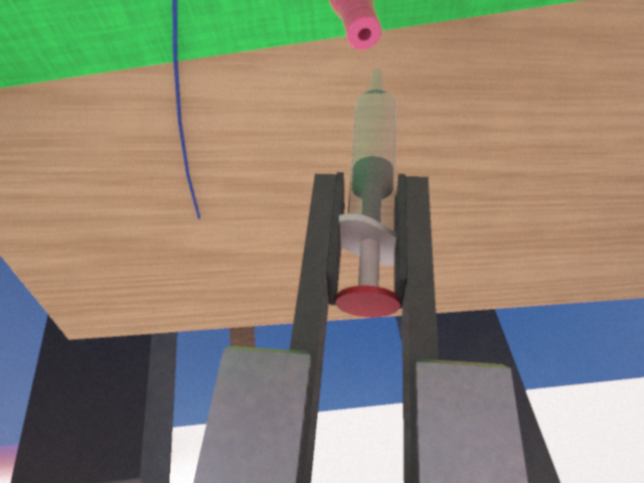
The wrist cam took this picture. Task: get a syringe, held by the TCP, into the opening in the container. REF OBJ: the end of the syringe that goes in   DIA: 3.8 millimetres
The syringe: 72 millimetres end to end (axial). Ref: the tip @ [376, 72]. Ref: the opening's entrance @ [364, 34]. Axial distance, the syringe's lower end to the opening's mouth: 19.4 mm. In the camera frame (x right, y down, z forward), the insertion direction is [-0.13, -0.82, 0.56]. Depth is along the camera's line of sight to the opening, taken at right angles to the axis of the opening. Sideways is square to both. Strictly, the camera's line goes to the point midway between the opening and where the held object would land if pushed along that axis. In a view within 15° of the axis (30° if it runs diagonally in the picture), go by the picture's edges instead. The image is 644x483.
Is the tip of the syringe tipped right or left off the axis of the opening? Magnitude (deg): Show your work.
Tip at [376, 72]
50 mm back along its center line: [371, 216]
If it were straight, that would be at [420, 206]
The difference has a component of 50.1 px left
At about 4.37 px/mm, that's 50.1 / 4.37 = 11.5 mm
Its rear end leans asin(11.5 / 50) = 13° that way, so its tip points right
So: 13° right
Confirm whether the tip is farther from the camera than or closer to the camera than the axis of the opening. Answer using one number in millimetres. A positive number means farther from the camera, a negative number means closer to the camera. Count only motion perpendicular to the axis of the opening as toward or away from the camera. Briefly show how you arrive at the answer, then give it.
Tip at [376, 72], opening at [364, 34]
Gap along the axis ≈ 19.4 mm
Pushed straight in, it lands at [364, 35]
Its miss has a component of 0.6 px farther from the camera
Scale that way ≈ 2.85 px/mm
Offset = 0.6 / 2.85 = 0.2 mm
So: 0.2
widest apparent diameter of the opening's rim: 14 px
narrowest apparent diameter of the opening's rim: 12 px
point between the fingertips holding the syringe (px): [370, 190]
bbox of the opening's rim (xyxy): [357, 27, 371, 40]
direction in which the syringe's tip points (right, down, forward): [0.09, -0.86, 0.50]
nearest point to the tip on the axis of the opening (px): [376, 72]
